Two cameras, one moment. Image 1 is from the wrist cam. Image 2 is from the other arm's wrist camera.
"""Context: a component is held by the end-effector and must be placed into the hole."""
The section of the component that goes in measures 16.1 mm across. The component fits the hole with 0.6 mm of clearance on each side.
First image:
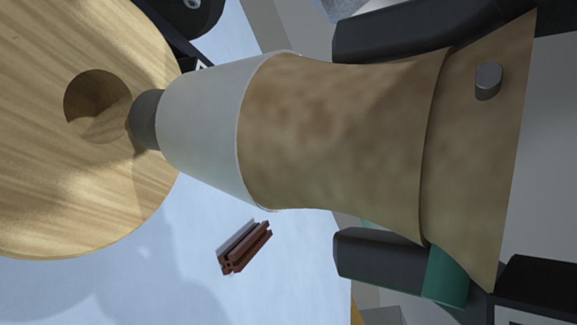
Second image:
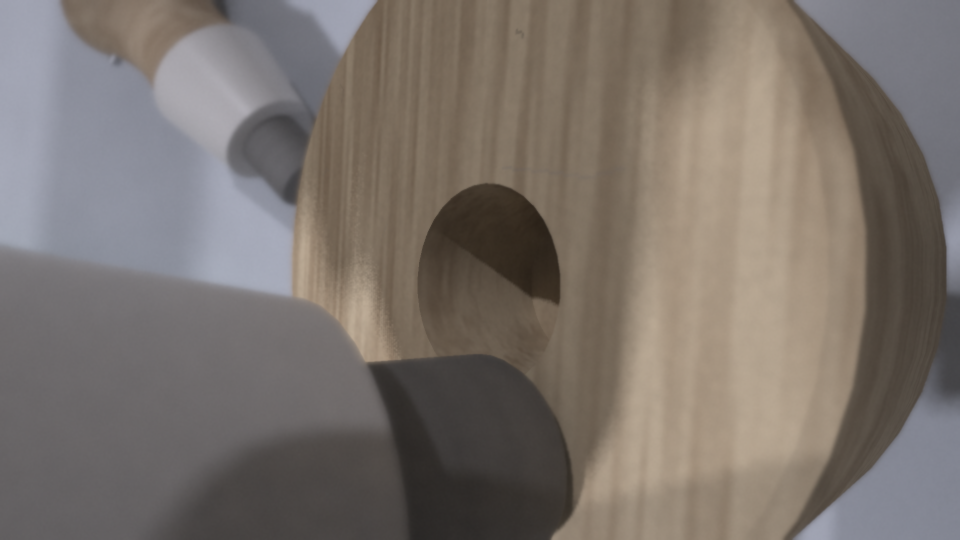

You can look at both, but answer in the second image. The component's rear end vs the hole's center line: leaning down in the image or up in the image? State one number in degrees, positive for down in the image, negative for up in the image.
-2

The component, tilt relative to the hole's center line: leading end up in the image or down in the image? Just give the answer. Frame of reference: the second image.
Down

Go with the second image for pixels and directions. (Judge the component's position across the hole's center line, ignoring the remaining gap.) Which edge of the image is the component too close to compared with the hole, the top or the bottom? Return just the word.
bottom

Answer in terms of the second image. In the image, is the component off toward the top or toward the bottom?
Bottom

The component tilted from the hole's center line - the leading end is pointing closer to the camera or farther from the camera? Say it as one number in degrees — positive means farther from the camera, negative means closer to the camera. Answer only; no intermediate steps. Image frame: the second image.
-2

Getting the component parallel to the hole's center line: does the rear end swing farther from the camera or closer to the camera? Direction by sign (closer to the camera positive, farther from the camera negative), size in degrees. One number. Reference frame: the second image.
2

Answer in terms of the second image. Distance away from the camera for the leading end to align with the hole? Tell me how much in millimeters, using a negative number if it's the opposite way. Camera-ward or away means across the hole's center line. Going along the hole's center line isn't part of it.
0
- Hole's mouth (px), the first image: x=101, y=107
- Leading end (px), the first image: x=154, y=119
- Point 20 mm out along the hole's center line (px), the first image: x=160, y=110
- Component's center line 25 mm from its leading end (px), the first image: x=225, y=126
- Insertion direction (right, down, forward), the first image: [-0.87, -0.11, 0.49]
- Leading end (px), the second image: x=491, y=456
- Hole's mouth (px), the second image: x=480, y=285
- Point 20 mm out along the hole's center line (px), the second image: x=242, y=287
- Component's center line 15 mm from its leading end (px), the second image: x=312, y=499
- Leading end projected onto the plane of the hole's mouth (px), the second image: x=506, y=451
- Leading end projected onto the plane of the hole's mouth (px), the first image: x=150, y=119
